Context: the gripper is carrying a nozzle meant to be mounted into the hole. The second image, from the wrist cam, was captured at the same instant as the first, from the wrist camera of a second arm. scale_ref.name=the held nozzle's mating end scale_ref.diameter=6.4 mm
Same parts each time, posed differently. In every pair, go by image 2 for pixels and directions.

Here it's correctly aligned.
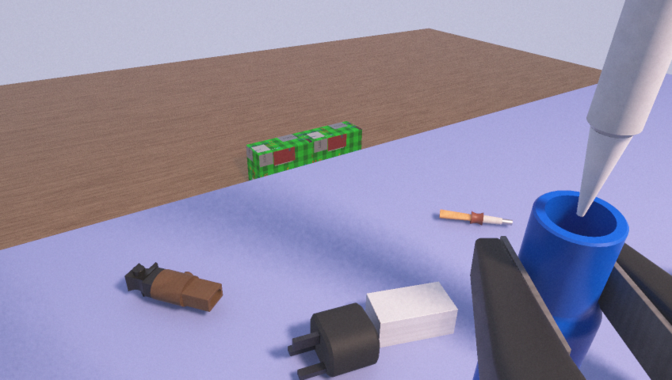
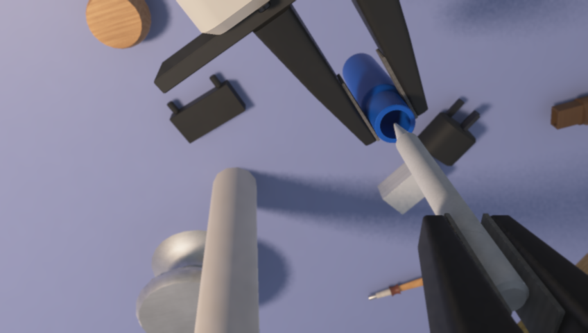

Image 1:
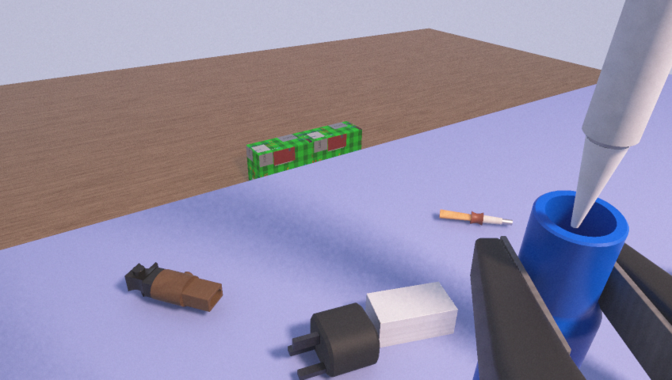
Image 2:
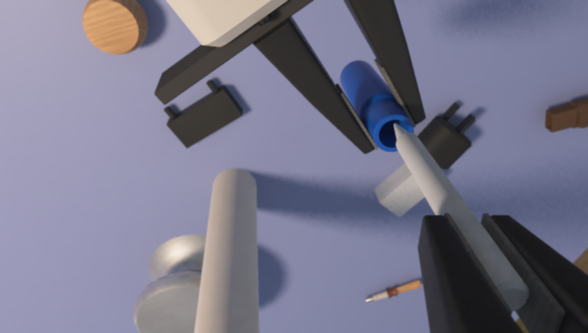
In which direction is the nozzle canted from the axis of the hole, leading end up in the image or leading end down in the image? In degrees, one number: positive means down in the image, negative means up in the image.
-0.1
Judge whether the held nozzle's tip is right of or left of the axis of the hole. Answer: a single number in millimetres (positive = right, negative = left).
0.2
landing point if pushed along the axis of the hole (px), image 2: [395, 124]
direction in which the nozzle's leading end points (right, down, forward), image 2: [-0.02, -0.44, 0.90]

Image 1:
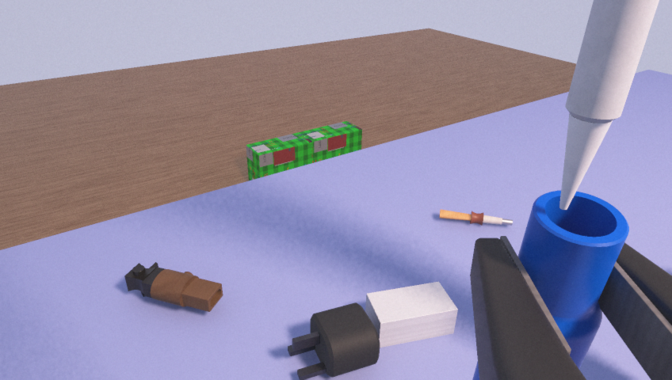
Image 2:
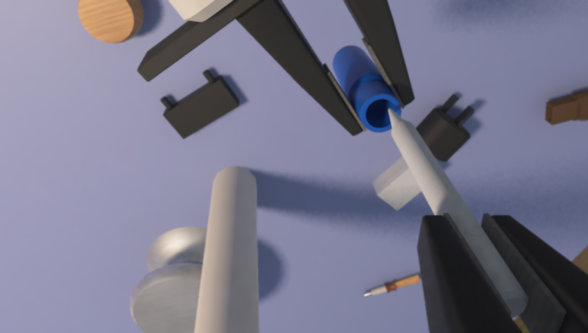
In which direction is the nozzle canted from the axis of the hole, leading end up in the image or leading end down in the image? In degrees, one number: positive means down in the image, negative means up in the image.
-5.1
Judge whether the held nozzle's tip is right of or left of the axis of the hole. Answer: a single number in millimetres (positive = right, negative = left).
2.9
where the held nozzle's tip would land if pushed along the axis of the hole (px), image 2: [388, 108]
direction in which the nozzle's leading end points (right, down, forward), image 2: [-0.06, -0.52, 0.85]

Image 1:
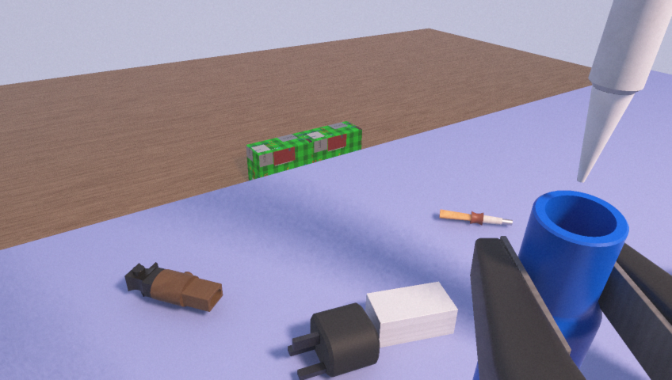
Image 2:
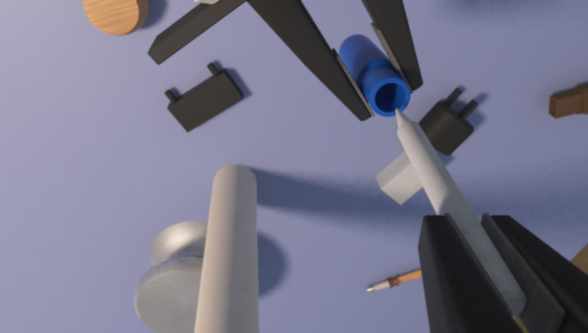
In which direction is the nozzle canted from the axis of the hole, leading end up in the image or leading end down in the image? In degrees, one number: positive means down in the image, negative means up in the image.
-5.1
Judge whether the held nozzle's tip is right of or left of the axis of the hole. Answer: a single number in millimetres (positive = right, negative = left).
1.9
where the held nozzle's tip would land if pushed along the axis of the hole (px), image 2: [394, 105]
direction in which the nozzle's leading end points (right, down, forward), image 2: [-0.02, -0.52, 0.85]
